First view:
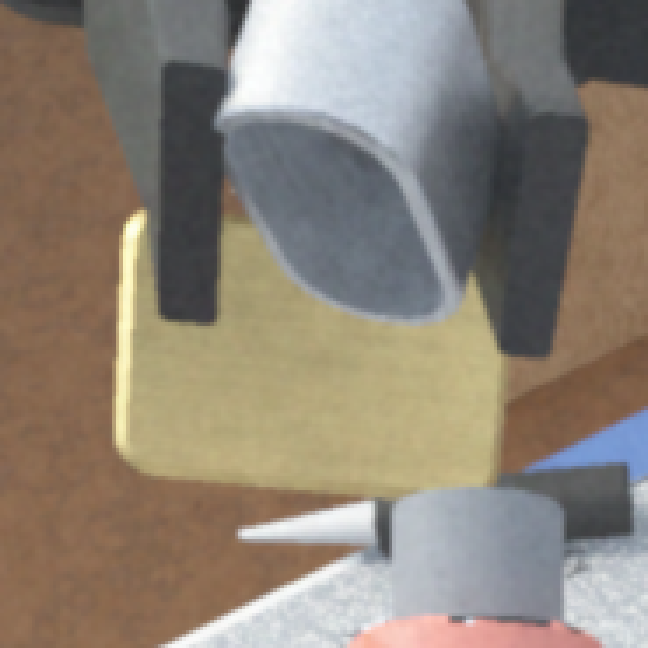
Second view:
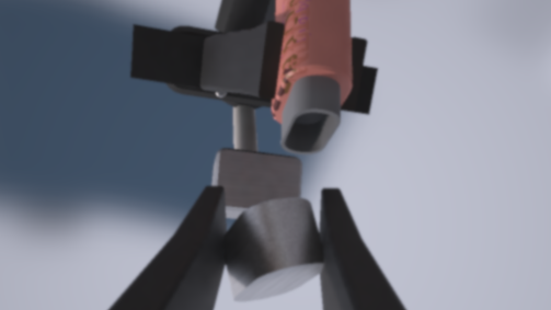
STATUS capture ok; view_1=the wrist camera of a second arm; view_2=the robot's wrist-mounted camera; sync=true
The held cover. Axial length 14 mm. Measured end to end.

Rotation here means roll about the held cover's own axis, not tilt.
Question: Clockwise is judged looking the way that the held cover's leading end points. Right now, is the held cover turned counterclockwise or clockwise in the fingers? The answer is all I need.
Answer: clockwise

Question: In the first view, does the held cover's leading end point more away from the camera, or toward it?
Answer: toward
